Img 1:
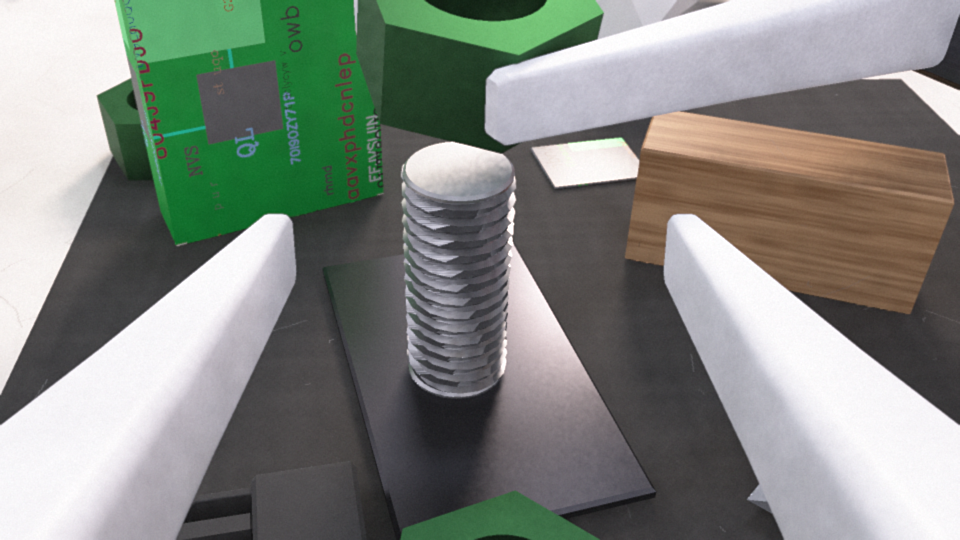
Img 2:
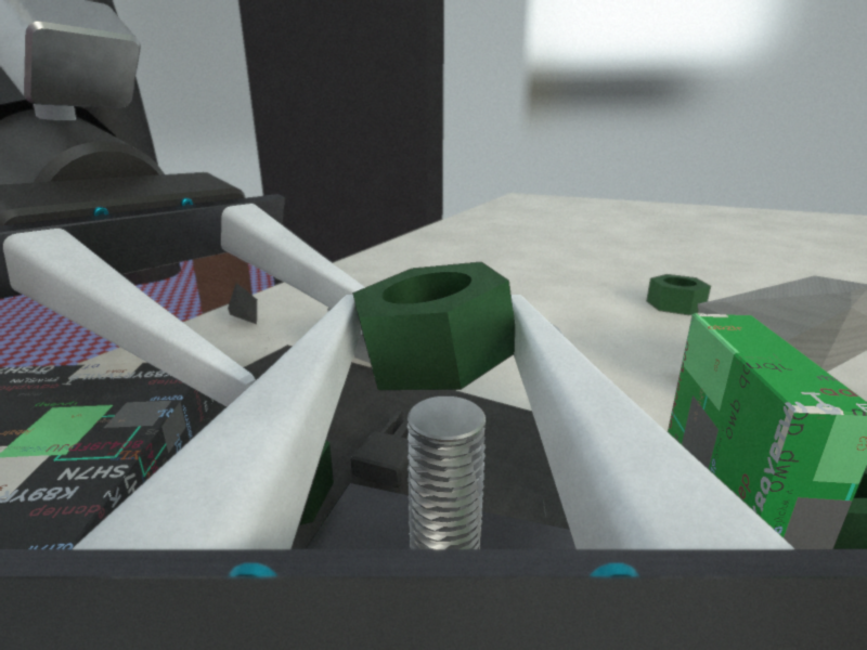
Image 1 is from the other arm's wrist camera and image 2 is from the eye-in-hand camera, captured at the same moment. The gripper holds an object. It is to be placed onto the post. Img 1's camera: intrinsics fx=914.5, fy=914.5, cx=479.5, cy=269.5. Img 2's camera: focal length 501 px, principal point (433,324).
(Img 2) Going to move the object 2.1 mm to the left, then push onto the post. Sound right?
Not yet. That move goes the wrong way. Swing the object's top 10 degrees to the right, pivoting on its lower end. Shift the object 2.1 mm to the right. Then slide it straight on.
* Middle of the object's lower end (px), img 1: (467,81)
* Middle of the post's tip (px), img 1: (458,167)
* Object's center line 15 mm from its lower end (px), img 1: (476,11)
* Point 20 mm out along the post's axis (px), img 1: (460,77)
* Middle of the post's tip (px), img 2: (446,415)
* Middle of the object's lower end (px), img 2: (439,355)
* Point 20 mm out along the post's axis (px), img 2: (447,354)
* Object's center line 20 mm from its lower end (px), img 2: (426,288)
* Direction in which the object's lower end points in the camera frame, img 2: [0.18, 0.91, 0.37]
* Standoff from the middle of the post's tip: 19.9 mm
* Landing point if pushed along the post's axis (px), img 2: (439,415)
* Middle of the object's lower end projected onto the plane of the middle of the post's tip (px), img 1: (465,172)
